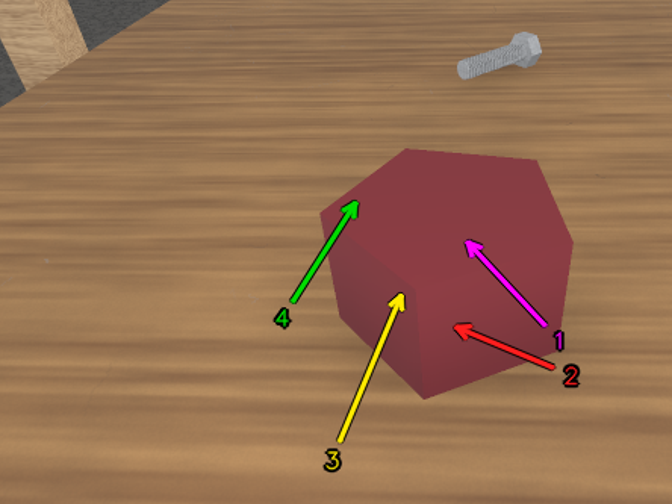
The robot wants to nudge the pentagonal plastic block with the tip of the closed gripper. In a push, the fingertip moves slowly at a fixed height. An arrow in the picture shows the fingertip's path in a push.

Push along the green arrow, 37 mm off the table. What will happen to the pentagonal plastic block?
It slides, and turns clockwise by about 35° (seen from above).
